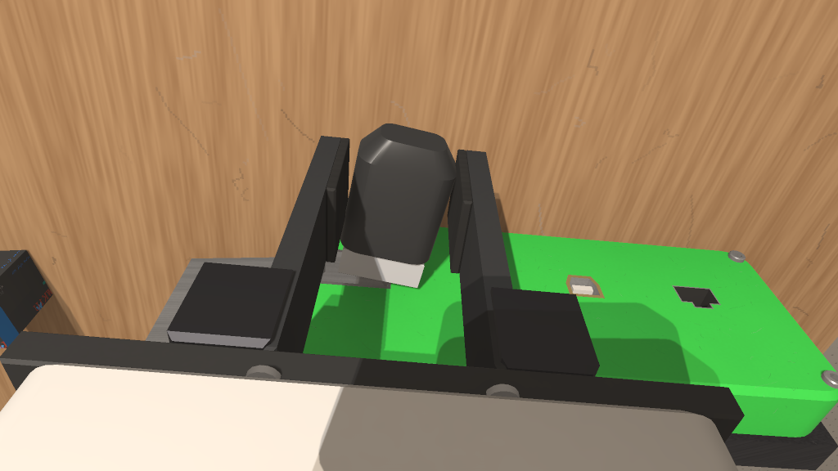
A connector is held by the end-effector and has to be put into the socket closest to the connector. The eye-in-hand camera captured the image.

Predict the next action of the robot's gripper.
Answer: Tilt the connector's back end 8 deg left, pivoting on its tip. Move the connector 9 mm left and 3 mm to the far side. Then slide it straight in.
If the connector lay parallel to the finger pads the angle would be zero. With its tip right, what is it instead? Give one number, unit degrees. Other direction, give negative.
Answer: -8
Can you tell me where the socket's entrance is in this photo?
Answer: [349, 267]
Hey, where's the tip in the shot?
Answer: [379, 265]
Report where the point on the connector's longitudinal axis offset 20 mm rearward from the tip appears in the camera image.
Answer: [394, 211]
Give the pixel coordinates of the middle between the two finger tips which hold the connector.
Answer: [400, 178]
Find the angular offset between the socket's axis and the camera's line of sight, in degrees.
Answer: 51
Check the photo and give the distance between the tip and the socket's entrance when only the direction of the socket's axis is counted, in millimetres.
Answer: 4
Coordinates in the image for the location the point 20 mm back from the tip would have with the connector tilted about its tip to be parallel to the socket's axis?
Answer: [383, 210]
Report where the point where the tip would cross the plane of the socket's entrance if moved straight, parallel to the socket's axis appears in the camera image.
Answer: [378, 275]
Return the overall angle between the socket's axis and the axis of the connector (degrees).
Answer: 8
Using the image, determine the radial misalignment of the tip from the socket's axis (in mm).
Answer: 10
